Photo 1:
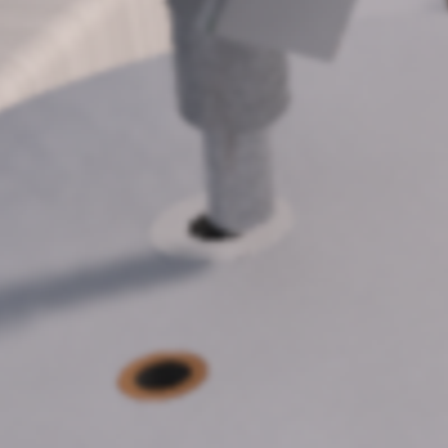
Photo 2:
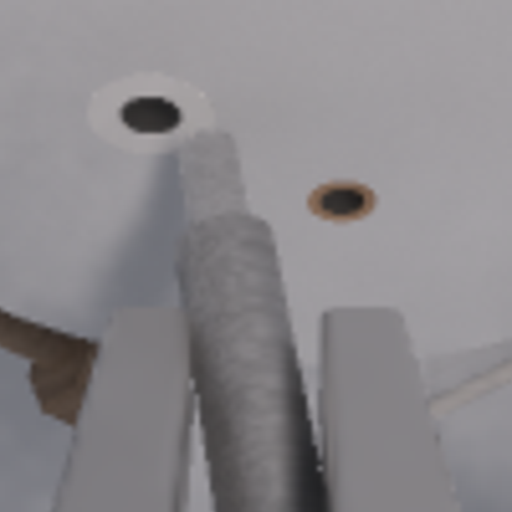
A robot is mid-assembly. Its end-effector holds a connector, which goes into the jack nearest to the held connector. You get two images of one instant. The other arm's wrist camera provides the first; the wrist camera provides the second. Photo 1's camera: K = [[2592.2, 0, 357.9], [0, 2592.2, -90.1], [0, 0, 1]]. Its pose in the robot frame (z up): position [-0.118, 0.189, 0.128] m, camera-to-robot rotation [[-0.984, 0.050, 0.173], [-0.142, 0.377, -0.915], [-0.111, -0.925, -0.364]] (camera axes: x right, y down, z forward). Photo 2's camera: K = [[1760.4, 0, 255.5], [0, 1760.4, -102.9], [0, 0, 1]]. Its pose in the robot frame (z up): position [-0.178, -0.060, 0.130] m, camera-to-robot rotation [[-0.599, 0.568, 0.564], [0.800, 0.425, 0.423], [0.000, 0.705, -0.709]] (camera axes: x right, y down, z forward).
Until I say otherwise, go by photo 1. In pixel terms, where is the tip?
(242, 218)
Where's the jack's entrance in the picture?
(221, 224)
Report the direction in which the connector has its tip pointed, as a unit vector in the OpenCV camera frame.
[0.04, 0.87, 0.50]
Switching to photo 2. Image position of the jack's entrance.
(150, 115)
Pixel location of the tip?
(205, 142)
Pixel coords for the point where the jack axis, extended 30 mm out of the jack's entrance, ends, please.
(135, 413)
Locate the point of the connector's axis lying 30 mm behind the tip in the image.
(259, 444)
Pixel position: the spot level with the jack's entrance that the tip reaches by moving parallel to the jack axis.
(206, 117)
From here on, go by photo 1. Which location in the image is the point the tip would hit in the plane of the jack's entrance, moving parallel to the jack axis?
(246, 250)
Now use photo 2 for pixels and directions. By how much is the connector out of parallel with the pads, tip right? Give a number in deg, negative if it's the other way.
-9
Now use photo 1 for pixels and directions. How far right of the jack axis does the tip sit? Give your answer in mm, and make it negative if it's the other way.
+2
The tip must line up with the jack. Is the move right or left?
left
